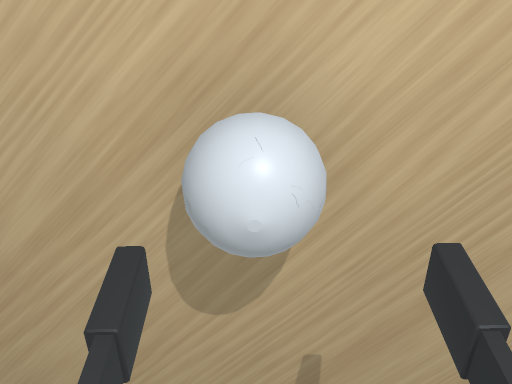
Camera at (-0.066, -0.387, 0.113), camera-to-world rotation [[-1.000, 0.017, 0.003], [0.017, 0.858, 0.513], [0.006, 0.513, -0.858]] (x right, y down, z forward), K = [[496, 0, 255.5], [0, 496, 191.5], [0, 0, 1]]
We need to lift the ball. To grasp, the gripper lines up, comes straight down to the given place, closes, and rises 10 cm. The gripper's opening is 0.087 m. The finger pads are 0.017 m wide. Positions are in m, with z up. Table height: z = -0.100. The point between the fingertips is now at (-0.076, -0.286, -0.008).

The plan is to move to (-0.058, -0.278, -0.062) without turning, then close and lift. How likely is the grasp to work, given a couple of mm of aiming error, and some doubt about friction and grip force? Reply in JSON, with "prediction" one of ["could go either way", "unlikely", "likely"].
{"prediction": "likely"}

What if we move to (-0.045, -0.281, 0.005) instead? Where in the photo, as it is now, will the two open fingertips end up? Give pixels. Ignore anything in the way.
(38, 315) and (332, 312)

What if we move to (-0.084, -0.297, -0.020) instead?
(177, 218) and (447, 216)

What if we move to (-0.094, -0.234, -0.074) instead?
(226, 266) and (407, 264)

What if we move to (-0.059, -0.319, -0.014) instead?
(81, 169) and (383, 166)

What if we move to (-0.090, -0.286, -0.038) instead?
(204, 216) and (443, 214)

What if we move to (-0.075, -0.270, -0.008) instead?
(153, 310) and (416, 307)

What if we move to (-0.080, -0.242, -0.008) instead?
(177, 366) and (420, 364)
